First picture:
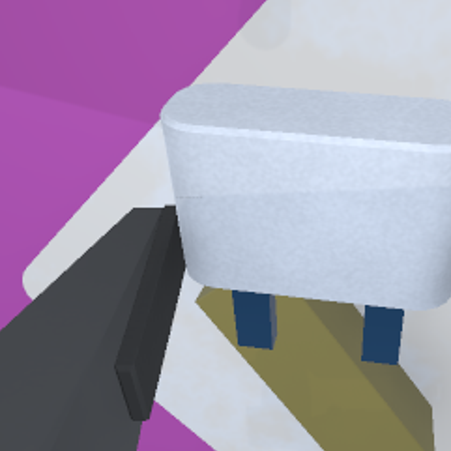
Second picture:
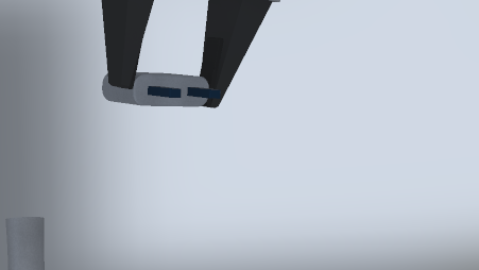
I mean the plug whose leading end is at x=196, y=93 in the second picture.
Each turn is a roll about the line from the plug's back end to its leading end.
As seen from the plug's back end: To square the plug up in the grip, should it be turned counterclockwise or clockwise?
counterclockwise
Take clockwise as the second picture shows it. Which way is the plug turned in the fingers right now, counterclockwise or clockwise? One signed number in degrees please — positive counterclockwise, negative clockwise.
9
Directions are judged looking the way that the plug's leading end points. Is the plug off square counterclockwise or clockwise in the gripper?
clockwise
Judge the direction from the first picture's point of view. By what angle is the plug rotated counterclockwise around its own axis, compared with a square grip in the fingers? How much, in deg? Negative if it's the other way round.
-9
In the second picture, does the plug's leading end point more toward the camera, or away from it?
toward
